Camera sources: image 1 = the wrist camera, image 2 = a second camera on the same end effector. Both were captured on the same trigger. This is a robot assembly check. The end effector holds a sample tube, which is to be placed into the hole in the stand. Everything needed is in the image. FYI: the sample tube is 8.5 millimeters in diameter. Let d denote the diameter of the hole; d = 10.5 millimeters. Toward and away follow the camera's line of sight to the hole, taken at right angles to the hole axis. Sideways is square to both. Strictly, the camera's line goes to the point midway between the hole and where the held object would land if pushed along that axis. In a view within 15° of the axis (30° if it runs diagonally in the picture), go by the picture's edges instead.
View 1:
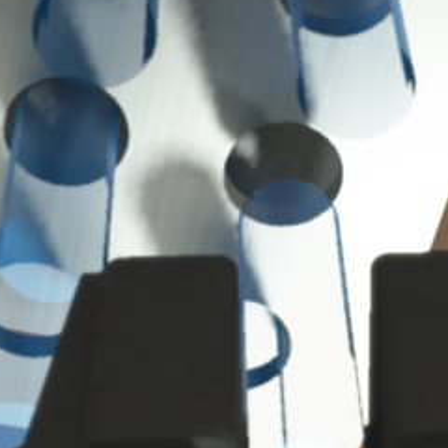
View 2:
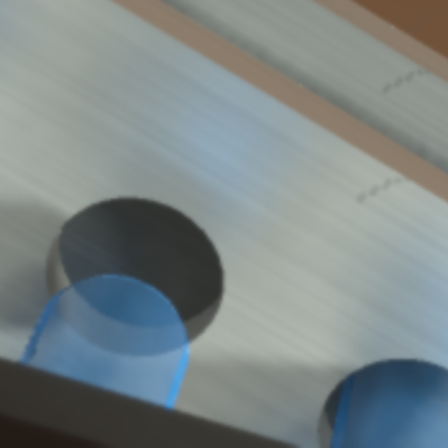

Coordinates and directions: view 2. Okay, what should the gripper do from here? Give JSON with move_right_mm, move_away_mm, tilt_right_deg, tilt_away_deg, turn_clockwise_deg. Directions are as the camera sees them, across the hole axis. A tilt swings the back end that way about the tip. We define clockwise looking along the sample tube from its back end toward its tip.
{"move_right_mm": -0.2, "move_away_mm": 0.1, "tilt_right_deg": 0, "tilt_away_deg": 0, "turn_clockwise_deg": 0}
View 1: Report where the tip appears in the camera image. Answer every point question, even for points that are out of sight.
(288, 219)
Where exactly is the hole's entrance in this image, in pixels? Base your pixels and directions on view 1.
(283, 175)
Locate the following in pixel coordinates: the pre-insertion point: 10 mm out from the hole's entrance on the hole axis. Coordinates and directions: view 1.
(288, 239)
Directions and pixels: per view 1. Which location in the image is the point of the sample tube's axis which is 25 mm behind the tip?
(302, 408)
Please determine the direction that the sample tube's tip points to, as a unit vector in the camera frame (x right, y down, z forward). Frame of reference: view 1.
[-0.07, -0.61, 0.79]
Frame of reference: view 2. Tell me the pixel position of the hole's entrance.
(134, 277)
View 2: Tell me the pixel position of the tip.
(115, 336)
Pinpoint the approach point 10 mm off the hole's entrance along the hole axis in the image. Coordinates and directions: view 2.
(98, 368)
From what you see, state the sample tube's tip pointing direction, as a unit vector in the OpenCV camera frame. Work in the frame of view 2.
[0.03, -0.31, 0.95]
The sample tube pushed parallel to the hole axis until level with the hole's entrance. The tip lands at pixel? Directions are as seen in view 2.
(139, 277)
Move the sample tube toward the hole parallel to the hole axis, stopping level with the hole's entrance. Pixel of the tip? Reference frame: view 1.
(285, 177)
